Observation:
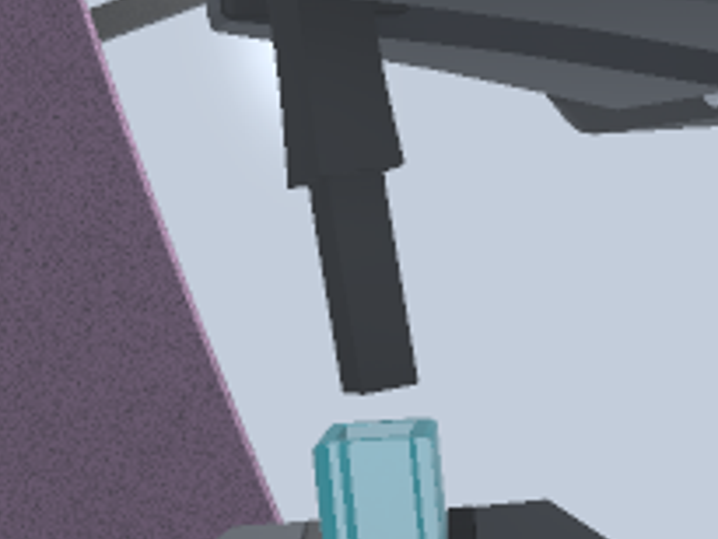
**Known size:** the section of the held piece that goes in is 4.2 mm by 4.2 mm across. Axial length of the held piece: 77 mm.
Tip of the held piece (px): (380, 389)
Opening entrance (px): (376, 430)
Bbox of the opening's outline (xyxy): [336, 421, 413, 439]
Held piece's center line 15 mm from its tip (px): (345, 177)
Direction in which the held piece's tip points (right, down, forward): [0.17, 0.98, -0.06]
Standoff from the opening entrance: 0.0024 m
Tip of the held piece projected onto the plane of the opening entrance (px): (383, 422)

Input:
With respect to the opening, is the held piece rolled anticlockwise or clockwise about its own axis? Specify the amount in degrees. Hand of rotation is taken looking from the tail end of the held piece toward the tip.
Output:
Hard to tell from this view: somewhere between 10.0 degrees anticlockwise and 38.0 degrees anticlockwise. I'd look again from closer, or from another side.

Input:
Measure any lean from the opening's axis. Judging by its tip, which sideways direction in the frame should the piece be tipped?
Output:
Left

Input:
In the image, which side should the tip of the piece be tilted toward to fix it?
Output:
Left

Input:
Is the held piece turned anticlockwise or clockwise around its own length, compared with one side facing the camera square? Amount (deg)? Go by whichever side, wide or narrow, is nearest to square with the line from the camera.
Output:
Hard to tell from this view: somewhere between 1.0 degrees clockwise and 26.0 degrees anticlockwise. I'd look again from closer, or from another side.
